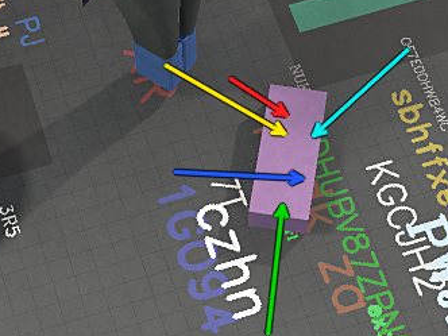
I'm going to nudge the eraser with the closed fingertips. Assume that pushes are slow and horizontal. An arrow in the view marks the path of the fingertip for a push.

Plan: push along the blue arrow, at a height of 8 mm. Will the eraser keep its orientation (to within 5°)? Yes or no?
No
